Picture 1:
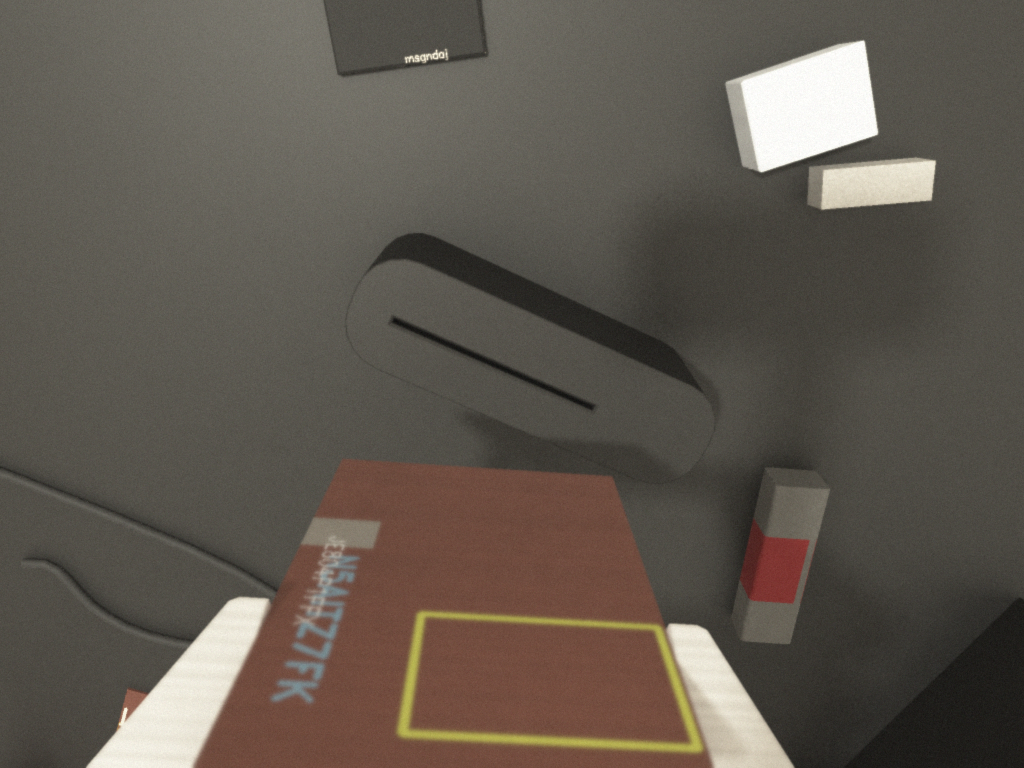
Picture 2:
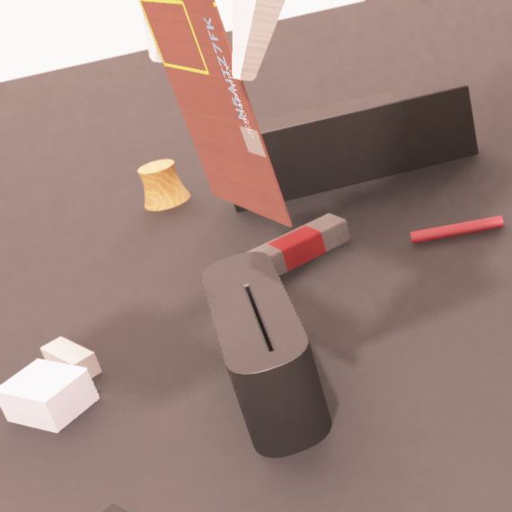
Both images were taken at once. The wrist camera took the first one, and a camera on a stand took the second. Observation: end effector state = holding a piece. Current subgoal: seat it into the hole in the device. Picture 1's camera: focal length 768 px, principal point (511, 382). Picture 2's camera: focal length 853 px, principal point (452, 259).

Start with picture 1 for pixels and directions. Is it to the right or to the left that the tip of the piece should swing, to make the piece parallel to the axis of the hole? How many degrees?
right, 1 degree
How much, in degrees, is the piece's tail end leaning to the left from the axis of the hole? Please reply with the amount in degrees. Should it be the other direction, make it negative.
-1
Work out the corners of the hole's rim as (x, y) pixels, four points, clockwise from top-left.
(397, 320), (591, 405), (589, 410), (394, 325)
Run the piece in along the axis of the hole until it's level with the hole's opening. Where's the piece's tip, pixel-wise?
(483, 395)
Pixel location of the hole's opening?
(495, 366)
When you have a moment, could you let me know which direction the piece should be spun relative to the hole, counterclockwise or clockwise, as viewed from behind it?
Clockwise
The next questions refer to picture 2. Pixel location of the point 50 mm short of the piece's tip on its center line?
(200, 73)
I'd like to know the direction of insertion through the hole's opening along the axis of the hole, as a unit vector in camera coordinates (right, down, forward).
[0.16, 0.87, 0.46]
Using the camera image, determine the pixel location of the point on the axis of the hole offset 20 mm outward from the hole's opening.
(243, 268)
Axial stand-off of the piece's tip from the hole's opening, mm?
40 mm
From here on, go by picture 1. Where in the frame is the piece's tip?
(478, 469)
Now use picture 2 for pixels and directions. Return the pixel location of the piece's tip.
(250, 210)
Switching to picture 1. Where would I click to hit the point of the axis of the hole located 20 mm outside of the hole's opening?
(494, 396)
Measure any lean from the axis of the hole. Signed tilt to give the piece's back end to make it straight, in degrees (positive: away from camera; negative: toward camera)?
+3°
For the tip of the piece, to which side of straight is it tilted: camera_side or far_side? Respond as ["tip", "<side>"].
["tip", "far_side"]
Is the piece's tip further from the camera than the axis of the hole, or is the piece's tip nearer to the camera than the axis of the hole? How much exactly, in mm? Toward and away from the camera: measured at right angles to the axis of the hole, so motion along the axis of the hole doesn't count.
further, 8 mm
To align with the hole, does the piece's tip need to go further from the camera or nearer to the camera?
nearer
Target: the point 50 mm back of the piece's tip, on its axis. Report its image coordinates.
(470, 615)
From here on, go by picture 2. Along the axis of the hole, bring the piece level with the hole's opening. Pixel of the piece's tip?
(279, 307)
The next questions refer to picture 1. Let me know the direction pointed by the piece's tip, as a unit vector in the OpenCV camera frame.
[-0.02, -0.30, 0.96]
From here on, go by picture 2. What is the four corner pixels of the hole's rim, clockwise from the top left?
(244, 286), (248, 285), (273, 348), (269, 349)
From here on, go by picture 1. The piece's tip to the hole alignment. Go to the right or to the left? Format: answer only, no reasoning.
right
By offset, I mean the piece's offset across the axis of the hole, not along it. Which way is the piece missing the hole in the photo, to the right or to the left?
It's missing it to the left.
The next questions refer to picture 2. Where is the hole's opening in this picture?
(258, 315)
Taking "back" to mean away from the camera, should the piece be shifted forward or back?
forward
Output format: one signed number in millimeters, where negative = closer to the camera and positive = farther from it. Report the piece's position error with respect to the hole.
1
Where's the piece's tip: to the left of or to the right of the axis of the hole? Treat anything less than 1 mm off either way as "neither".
right
